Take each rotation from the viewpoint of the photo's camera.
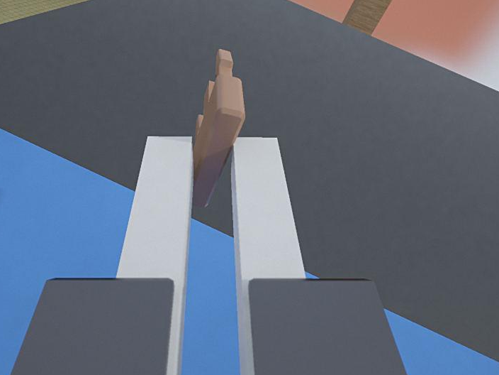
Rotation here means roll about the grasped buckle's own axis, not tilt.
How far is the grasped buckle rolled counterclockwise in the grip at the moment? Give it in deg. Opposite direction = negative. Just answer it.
-16
